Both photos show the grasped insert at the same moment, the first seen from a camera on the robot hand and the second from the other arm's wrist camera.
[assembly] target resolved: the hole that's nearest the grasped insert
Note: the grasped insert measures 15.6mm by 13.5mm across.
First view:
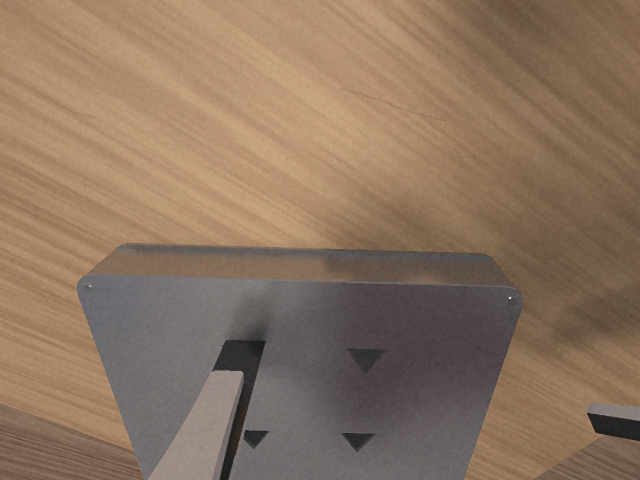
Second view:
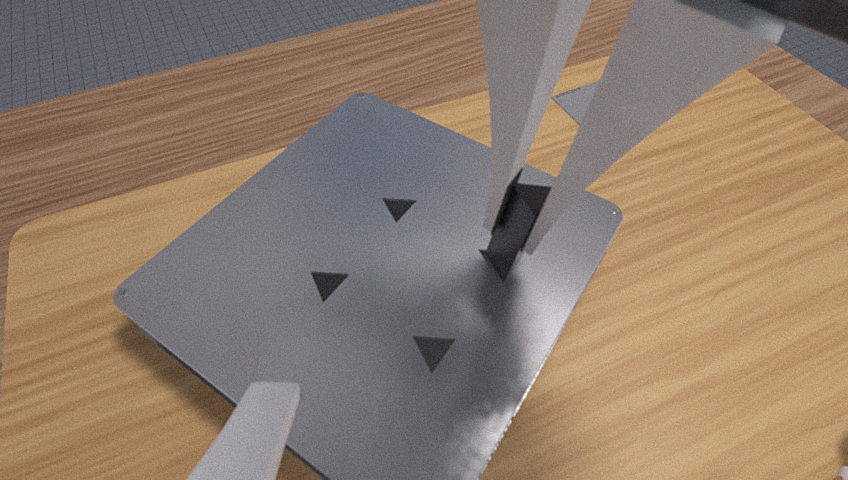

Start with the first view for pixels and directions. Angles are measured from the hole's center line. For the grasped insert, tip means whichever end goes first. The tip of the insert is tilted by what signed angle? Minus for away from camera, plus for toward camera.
-6°
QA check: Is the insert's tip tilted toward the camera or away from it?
The tip is tilted 6° away from the camera.
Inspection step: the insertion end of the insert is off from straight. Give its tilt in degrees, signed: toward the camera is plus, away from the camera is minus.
-6°
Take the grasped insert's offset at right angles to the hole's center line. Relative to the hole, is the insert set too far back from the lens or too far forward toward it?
Too far forward toward the lens, 4.0 mm.
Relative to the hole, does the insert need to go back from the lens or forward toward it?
Back from the lens, 4.0 mm.
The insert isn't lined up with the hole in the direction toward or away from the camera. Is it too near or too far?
Too near
